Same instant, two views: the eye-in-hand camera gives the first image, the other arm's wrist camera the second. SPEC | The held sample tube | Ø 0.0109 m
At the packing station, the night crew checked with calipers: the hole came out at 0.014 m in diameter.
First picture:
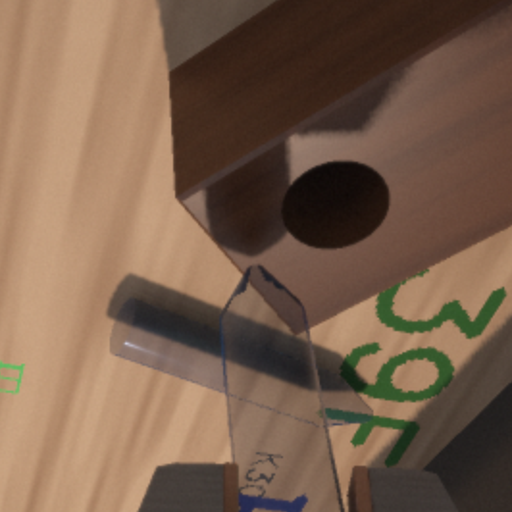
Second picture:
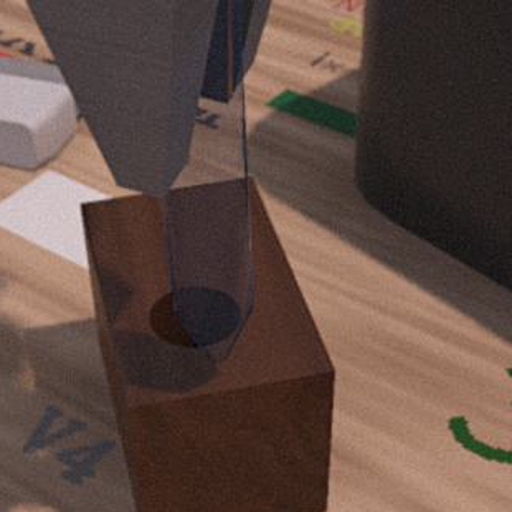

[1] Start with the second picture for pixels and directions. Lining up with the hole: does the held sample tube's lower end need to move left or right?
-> Left

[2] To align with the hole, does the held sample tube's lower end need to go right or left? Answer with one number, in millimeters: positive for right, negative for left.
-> -3.1

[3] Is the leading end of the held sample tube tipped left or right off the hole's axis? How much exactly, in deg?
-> Right, 2 degrees

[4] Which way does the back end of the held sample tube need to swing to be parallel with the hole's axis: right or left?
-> Right

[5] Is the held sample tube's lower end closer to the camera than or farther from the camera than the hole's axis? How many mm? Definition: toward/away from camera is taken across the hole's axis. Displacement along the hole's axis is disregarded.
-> Closer, 12.7 mm

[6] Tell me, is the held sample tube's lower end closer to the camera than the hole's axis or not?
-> Yes
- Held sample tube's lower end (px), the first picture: (255, 272)
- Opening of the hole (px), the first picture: (335, 206)
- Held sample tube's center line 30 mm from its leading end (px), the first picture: (279, 441)
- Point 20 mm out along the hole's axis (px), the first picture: (361, 310)
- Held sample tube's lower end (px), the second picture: (218, 357)
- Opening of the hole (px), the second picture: (195, 316)
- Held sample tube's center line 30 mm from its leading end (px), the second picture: (204, 179)
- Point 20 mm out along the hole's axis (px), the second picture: (188, 208)
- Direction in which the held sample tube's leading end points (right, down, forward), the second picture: [0.06, 0.71, 0.70]
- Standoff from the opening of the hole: 3.2 mm
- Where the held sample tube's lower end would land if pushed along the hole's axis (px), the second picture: (218, 373)
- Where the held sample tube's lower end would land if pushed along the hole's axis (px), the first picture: (253, 257)
